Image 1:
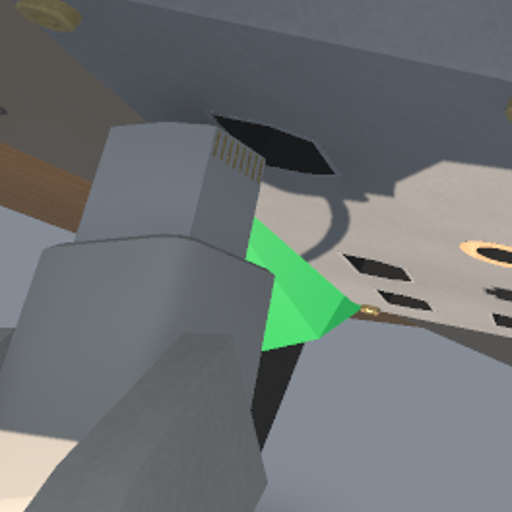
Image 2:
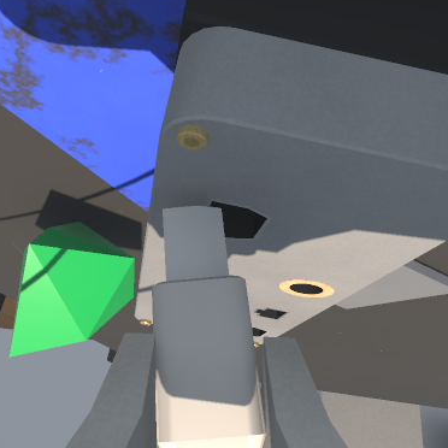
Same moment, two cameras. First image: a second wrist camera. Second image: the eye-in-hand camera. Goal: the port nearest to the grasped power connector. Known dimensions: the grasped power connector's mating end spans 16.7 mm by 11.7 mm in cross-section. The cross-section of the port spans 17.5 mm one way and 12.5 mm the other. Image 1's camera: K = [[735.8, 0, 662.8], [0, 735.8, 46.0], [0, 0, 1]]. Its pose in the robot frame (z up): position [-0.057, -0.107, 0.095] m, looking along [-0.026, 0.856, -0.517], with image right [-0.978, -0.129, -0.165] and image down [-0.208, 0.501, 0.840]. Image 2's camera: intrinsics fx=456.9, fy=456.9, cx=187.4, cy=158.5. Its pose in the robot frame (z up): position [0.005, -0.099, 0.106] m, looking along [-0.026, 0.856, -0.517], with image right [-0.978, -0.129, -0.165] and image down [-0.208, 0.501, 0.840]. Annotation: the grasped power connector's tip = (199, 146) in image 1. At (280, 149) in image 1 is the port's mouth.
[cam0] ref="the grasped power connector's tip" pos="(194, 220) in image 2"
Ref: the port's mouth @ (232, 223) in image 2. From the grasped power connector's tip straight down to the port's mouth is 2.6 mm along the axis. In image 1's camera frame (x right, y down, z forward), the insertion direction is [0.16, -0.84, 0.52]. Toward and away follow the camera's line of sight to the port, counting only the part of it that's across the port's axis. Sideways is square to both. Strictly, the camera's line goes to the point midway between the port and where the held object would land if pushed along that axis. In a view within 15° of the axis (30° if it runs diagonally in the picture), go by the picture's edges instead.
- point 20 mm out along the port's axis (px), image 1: (210, 296)
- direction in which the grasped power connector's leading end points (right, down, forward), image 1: [-0.07, -0.87, 0.50]
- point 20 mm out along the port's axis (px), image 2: (221, 314)
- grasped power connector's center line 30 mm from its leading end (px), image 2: (207, 374)
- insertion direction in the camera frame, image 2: [0.16, -0.84, 0.52]
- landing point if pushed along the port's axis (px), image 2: (195, 209)
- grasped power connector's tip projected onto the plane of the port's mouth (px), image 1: (209, 128)
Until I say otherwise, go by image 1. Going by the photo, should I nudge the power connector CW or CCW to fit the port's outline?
Nudge it 11° CW.
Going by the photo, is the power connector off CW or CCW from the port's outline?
It's off 11° CCW.
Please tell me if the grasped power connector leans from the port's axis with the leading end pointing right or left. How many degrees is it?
left, 12°
